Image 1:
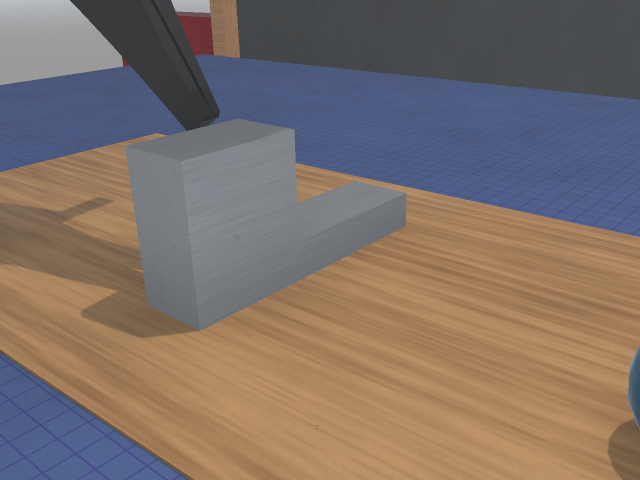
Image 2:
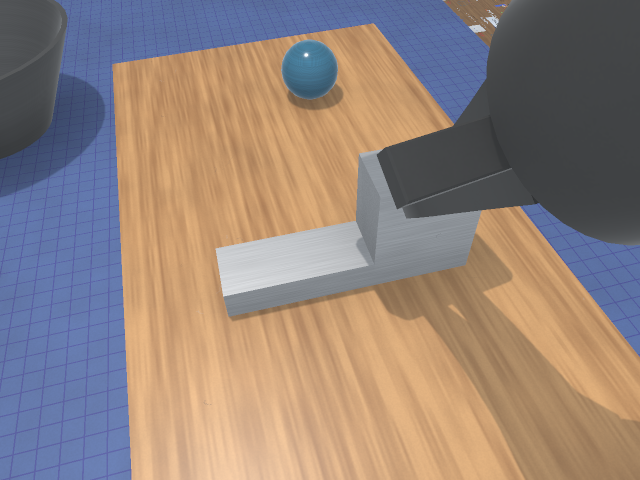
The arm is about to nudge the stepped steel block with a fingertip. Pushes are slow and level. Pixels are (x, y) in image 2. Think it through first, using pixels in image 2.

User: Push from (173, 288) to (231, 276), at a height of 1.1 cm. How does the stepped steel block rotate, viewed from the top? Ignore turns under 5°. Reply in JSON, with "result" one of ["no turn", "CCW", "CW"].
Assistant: Center of mass: (380, 228)
The line of the push goes through the center of mass.
That leaves almost no lever to turn it.
Answer: {"result": "no turn"}
